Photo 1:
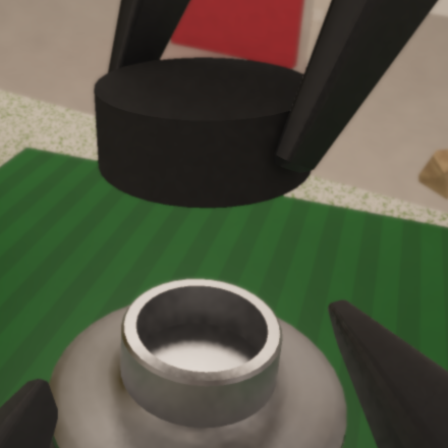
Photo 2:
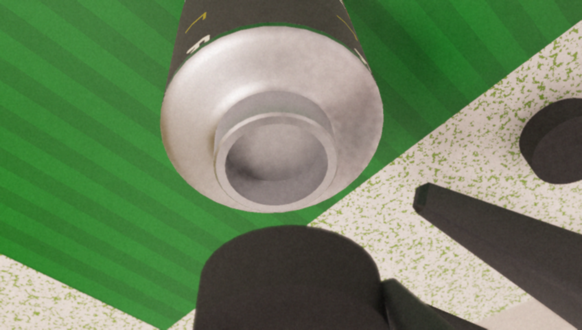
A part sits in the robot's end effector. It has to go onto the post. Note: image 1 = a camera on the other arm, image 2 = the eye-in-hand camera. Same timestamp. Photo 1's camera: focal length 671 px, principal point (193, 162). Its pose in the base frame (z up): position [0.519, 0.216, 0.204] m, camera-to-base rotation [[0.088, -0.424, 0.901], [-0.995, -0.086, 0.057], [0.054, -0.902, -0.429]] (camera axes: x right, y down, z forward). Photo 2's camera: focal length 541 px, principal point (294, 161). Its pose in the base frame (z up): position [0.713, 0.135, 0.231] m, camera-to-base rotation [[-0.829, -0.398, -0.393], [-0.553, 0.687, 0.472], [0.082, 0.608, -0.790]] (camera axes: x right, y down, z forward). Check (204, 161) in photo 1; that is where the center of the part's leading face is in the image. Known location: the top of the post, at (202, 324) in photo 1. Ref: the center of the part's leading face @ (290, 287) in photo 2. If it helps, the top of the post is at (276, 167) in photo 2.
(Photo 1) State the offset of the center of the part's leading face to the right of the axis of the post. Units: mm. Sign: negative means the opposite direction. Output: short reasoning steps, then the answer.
Leading end at (204, 161), post at (202, 324)
Gap along the axis ≈ 45.2 mm
Pushed straight on, it lands at (193, 329)
Its miss has a component of 8.3 px to the left
Scale that way ≈ 4.11 px/mm
Offset = 8.3 / 4.11 = 2.0 mm
Answer: -2.0
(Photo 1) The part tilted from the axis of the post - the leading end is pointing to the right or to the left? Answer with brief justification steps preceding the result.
Leading end at (204, 161)
10 mm back along its center line: (205, 116)
If it were straight, that would be at (207, 117)
The difference has a component of 2.6 px to the left
At about 4.83 px/mm, that's 2.6 / 4.83 = 0.5 mm
Its rear end leans asin(0.5 / 10) = 3° that way, so its leading end points to the right
Answer: right
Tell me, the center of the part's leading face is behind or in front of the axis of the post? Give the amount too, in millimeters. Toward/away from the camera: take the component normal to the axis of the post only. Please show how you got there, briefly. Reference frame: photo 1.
Photo 1: leading end at (204, 161), post at (202, 324)
Photo 2: leading end at (290, 287), post at (276, 167)
Let g be the gap along the axis, d the offset away from photo 1's camera, and s the offset to the right in photo 1
s ≈ -2.0 mm
In photo 1 it looks 33.8 mm out along the axis: 0.78 g + 0.63 d = 33.8
In photo 2 it looks 30.2 mm out along the axis: 0.62 g - 0.45 d - 0.65 s = 30.2
Solving: g = 45.1 mm, d = -2.1 mm
Answer: in front, 2.1 mm
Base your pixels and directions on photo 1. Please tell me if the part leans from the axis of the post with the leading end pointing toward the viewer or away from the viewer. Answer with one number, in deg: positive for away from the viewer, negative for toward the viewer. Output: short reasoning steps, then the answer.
If it were straight, the part would be seen about 65° from end-on
It's seen about 67° from end-on
Its rear end leans 67 - 65 = 2° away from the viewer, so its leading end points toward the viewer
Answer: -2
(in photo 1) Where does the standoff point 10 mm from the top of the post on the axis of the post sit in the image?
(204, 291)
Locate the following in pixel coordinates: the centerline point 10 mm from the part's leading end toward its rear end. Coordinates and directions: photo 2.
(290, 321)
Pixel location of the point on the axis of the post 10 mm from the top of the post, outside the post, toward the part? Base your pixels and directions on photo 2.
(278, 187)
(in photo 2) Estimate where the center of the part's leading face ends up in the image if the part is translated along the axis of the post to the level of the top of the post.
(279, 174)
